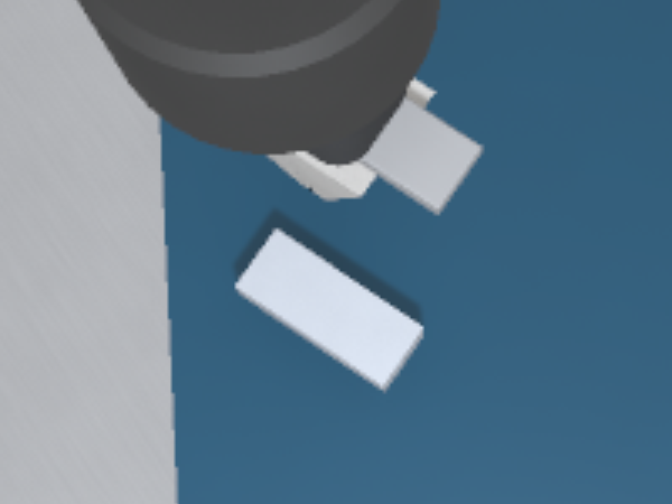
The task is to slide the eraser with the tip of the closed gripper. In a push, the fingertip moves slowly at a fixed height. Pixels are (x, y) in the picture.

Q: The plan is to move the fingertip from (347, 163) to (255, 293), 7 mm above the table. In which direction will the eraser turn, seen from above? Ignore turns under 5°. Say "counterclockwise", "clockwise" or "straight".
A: counterclockwise
